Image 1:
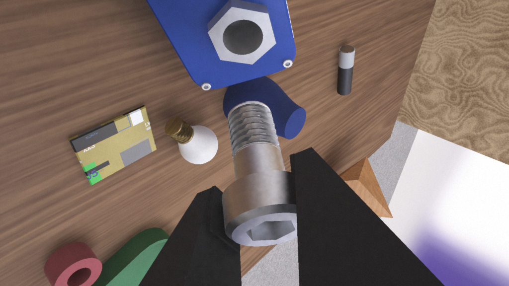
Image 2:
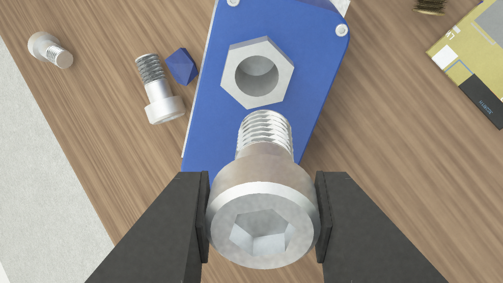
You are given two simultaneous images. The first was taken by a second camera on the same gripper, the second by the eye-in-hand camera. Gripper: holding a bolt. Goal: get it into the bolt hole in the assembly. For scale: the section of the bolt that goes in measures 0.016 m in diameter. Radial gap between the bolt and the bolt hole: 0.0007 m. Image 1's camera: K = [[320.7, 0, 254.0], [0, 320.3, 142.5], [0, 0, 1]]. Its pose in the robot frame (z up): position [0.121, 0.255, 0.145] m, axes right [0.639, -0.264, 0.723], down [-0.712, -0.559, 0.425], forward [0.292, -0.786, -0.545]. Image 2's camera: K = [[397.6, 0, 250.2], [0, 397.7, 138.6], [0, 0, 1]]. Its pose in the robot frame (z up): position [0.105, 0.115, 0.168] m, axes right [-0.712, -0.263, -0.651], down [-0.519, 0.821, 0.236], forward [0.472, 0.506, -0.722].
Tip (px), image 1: [249, 115]
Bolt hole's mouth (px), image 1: [242, 38]
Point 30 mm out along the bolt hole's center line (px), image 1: [249, 86]
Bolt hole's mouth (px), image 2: [256, 76]
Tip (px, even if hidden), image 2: [265, 131]
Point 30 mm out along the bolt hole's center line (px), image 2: [258, 112]
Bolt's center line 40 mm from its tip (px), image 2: [262, 224]
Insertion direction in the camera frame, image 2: [0.00, -0.52, 0.85]
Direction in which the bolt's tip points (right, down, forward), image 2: [0.05, -0.51, 0.86]
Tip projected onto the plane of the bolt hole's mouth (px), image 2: [261, 75]
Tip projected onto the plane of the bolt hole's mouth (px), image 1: [239, 41]
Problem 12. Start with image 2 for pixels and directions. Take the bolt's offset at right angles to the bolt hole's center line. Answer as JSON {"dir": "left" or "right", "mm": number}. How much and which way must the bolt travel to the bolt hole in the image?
{"dir": "left", "mm": 1.9}
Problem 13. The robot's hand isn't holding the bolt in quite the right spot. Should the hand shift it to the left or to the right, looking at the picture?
It should shift it to the left.
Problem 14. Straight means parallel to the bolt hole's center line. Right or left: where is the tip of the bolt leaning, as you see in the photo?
right
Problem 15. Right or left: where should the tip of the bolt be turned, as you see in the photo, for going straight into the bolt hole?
left
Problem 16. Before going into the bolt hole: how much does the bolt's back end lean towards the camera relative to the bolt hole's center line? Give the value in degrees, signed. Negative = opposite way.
1
